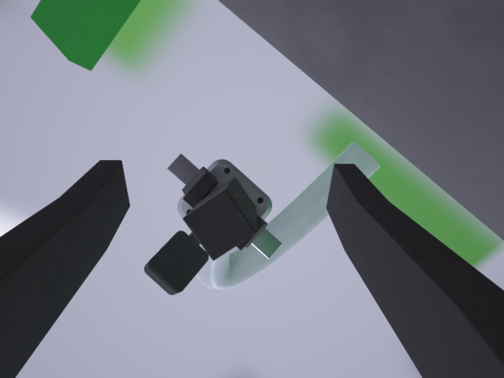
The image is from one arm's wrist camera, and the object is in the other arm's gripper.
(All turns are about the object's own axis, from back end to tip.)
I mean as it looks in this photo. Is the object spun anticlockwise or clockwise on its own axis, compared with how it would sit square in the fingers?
Clockwise
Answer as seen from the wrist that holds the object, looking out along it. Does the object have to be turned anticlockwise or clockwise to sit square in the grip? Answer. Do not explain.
Clockwise
